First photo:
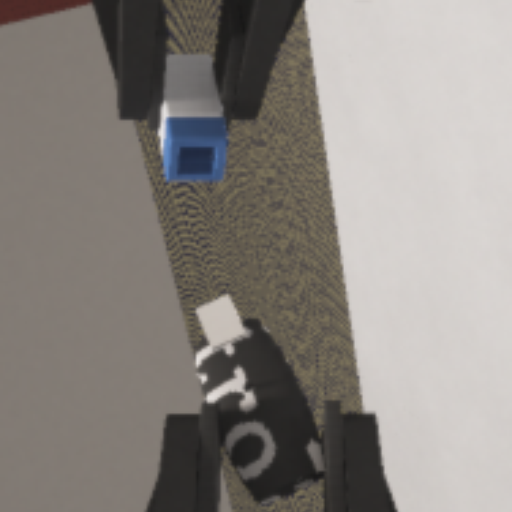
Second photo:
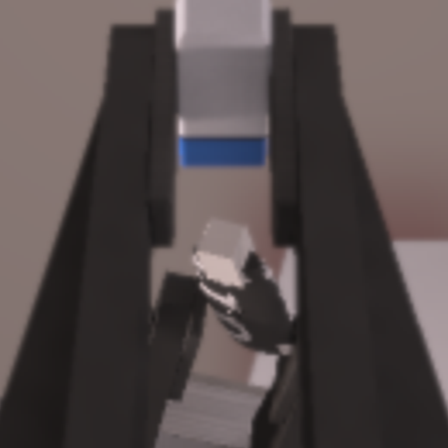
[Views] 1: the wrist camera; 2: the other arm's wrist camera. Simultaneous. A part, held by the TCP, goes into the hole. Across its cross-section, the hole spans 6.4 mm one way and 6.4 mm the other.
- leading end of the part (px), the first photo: x=216, y=310
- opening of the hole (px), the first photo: x=197, y=161
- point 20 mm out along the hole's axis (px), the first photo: x=211, y=247
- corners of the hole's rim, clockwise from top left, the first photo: x=179, y=147, x=217, y=147, x=213, y=174, x=177, y=175
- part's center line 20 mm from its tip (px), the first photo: x=261, y=415
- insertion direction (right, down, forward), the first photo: [-0.19, -0.78, 0.60]
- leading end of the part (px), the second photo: x=220, y=238
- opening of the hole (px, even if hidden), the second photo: x=223, y=133
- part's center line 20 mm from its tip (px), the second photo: x=247, y=304
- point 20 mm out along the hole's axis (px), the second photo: x=223, y=221
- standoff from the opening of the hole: 30.2 mm
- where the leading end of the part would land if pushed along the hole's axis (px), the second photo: x=220, y=110
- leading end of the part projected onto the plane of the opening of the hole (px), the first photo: x=193, y=175
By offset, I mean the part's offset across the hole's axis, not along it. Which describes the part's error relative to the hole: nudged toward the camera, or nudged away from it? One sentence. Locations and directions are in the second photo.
It's nudged away from the camera.
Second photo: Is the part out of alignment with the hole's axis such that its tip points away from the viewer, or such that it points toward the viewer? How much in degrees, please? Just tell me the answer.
0°
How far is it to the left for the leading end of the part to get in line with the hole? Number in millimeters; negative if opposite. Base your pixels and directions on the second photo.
-0.3
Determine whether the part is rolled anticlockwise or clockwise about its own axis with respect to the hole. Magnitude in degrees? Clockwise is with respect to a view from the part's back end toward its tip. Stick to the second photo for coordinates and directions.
21° anticlockwise
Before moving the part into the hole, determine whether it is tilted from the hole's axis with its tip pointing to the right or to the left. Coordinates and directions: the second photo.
left
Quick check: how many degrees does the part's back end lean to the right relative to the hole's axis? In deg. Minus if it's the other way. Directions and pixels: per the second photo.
12
